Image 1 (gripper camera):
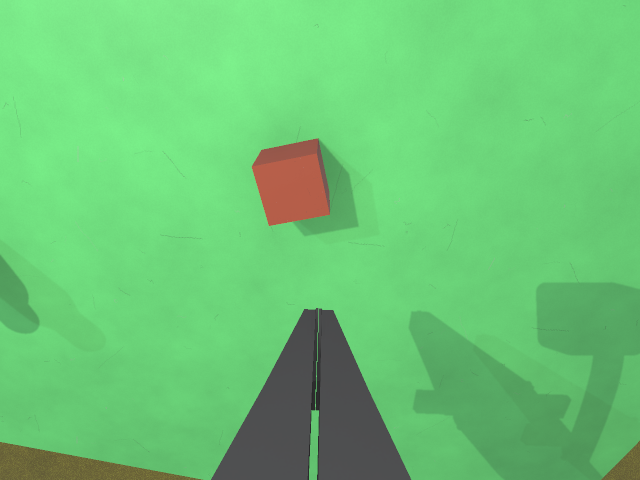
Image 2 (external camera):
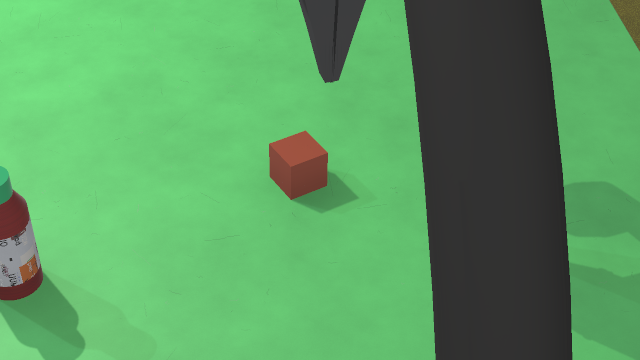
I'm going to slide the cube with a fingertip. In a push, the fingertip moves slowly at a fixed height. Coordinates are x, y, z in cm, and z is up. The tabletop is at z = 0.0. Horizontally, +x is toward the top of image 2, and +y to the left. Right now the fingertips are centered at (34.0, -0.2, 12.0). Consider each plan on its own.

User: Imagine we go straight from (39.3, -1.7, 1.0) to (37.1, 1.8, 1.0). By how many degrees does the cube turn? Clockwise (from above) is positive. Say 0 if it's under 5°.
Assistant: -13

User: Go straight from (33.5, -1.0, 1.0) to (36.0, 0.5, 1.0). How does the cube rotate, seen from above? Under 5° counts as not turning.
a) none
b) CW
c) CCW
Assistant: c

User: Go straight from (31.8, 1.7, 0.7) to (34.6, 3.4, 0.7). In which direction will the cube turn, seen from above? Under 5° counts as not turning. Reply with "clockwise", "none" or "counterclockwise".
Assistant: clockwise

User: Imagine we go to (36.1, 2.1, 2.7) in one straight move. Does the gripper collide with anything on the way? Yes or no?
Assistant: Yes

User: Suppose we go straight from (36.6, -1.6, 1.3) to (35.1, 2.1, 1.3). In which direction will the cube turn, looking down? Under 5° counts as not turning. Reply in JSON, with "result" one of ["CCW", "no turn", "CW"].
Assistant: {"result": "CW"}

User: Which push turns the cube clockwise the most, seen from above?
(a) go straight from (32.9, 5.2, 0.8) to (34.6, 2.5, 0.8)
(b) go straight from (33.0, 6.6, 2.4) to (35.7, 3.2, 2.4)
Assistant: (b)

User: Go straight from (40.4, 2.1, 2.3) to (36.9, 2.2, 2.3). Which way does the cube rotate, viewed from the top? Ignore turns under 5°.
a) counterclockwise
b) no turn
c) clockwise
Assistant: c

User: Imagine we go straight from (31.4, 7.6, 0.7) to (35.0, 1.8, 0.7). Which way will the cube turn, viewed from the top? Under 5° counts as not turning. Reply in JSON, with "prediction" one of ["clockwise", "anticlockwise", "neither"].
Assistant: {"prediction": "anticlockwise"}
